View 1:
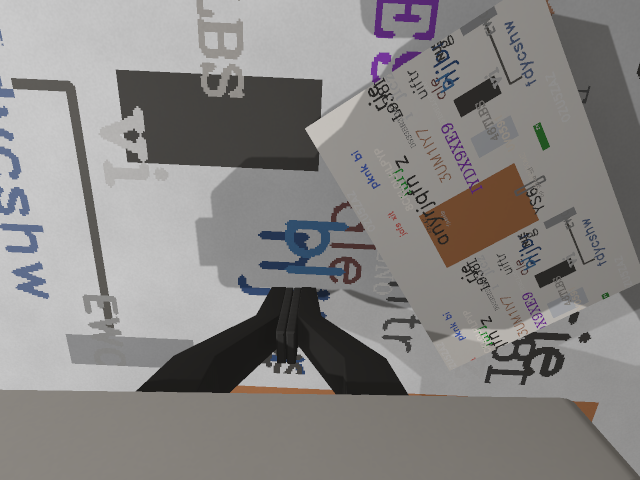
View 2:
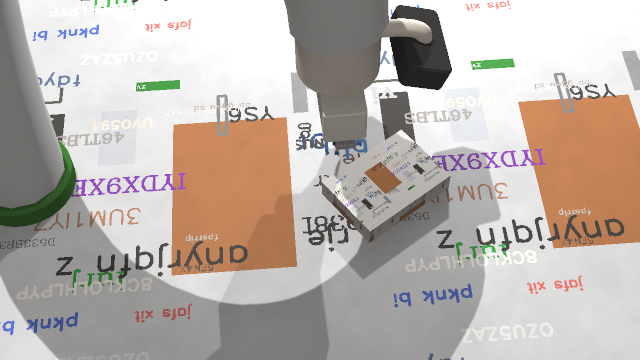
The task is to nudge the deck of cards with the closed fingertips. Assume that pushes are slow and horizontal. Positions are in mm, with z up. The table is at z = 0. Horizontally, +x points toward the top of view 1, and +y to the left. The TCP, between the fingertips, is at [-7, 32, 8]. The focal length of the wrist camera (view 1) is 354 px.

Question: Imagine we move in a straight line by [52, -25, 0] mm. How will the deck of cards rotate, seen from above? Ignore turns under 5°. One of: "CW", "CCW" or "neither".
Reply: CW

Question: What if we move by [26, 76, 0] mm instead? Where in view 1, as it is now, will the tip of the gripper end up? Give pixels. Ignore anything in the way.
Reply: [55, 227]
